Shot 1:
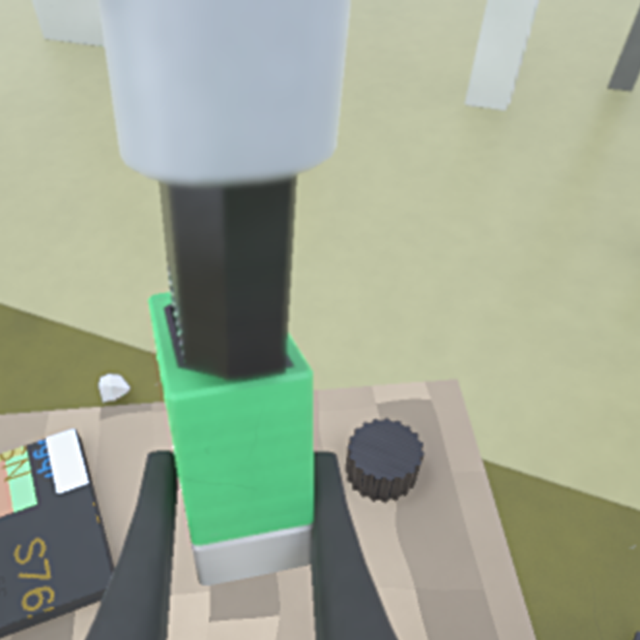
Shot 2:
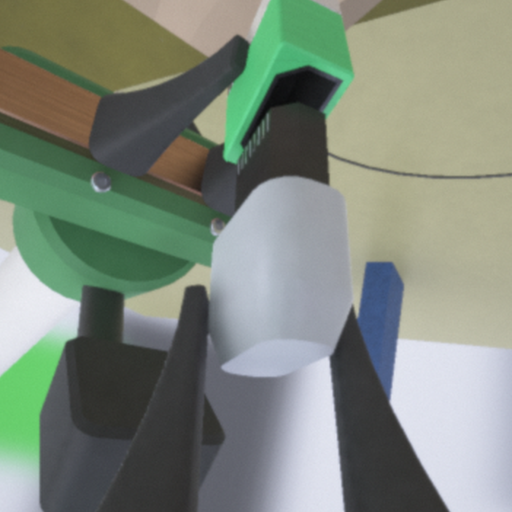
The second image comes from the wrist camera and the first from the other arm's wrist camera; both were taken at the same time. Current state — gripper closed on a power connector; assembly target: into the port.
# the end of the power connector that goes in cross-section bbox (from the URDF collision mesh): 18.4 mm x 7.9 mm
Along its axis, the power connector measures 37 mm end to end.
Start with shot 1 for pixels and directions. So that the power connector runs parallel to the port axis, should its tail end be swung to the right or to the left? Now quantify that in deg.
3.1 degrees left
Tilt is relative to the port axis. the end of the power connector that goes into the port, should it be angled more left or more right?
right
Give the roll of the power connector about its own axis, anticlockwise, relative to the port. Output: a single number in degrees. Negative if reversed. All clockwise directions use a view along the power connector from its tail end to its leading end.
-1.1
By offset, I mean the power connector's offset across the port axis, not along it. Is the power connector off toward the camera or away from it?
toward
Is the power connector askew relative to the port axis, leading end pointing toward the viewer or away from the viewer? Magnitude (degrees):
7.7 degrees away
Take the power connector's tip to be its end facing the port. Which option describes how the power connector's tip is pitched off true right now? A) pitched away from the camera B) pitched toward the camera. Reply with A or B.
A
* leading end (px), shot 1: [219, 321]
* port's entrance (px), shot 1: [218, 327]
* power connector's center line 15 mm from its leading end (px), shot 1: [213, 144]
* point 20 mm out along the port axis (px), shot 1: [194, 87]
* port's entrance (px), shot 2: [283, 122]
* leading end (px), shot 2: [274, 142]
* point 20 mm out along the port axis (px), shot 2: [288, 213]
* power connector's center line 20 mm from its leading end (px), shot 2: [273, 247]
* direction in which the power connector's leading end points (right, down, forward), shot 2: [0.03, -0.91, 0.42]
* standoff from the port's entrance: 1.9 mm
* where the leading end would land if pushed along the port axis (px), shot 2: [274, 135]
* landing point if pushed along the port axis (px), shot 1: [221, 340]
